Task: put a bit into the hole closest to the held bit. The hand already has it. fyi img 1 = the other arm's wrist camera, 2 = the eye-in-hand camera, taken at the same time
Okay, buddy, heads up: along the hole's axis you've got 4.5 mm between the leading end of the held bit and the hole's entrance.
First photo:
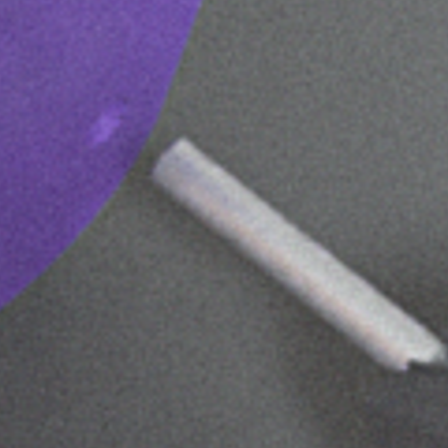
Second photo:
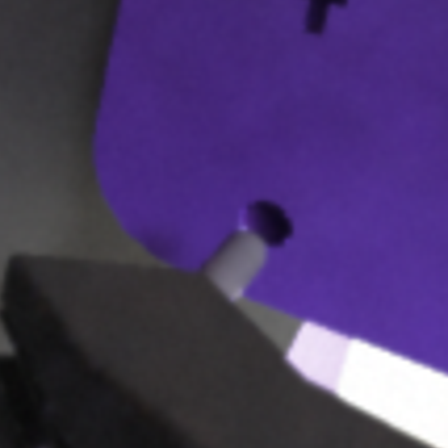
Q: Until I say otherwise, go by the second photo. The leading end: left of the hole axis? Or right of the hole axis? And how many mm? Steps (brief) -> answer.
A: Leading end at (246,249), hole at (265,224)
Gap along the axis ≈ 4.5 mm
Pushed straight in, it lands at (259,233)
Its miss has a component of 5.5 px left
Scale that way ≈ 11.42 px/mm
Offset = 5.5 / 11.42 = 0.5 mm
Answer: 0.5 mm left
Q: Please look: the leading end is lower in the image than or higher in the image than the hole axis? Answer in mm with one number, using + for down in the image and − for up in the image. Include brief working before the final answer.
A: Leading end at (246,249), hole at (265,224)
Gap along the axis ≈ 4.5 mm
Pushed straight in, it lands at (259,233)
Its miss has a component of 10.8 px down in the image
Scale that way ≈ 10.02 px/mm
Offset = 10.8 / 10.02 = 1.1 mm
Answer: +1.1
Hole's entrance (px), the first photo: (105,124)
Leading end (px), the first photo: (164,157)
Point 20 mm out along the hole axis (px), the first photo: (331,304)
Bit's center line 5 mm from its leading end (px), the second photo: (230,267)
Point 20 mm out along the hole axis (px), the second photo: (200,300)
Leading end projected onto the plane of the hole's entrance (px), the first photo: (114,118)
